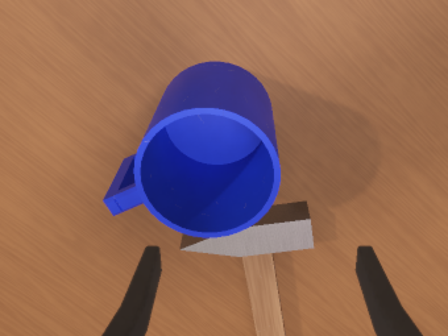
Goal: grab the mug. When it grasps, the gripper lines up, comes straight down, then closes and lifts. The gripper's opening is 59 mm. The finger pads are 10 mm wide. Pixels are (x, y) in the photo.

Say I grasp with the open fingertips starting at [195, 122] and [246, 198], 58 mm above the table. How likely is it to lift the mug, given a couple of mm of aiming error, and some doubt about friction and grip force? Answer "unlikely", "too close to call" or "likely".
too close to call
